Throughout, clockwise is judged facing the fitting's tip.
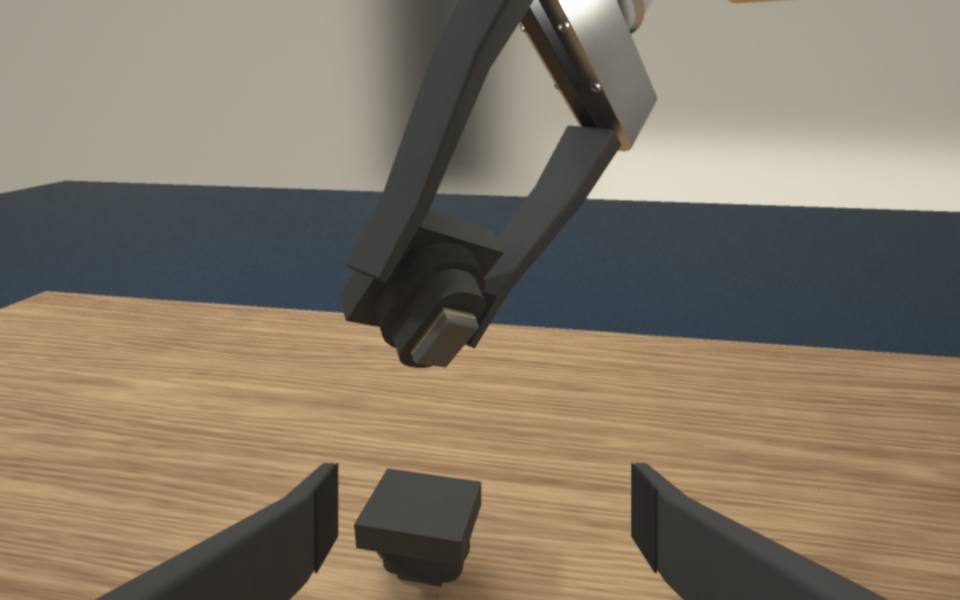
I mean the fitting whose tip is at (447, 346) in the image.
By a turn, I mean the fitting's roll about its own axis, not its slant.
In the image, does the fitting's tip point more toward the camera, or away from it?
Toward
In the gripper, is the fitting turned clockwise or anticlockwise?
Anticlockwise
